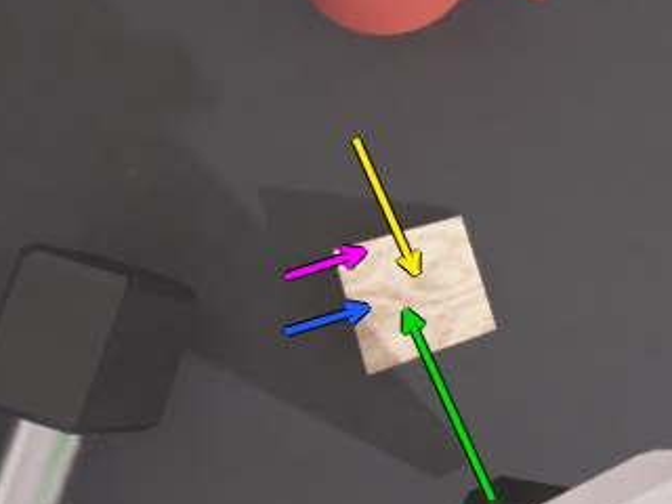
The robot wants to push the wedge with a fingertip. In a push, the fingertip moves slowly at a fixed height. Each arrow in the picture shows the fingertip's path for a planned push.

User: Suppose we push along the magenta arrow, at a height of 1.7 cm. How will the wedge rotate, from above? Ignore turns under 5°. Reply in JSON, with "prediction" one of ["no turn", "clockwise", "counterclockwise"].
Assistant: {"prediction": "clockwise"}

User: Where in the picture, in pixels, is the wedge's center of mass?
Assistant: [400, 295]

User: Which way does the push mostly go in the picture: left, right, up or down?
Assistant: right

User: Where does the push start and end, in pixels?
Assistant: From [287, 276] to [362, 252]
